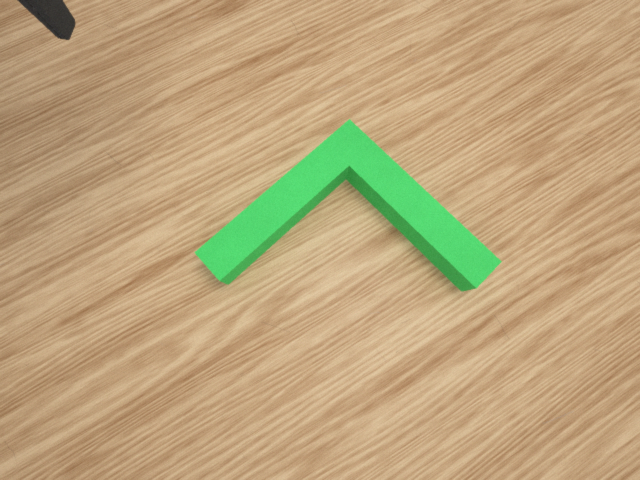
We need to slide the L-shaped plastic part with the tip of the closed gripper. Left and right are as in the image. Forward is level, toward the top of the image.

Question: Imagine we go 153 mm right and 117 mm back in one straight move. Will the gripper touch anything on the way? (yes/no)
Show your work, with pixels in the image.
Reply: Path of the gripper's tip: (68, 31) to (392, 270)
Height above the table: 141 mm to 141 mm
Nothing is in the way.
Answer: no
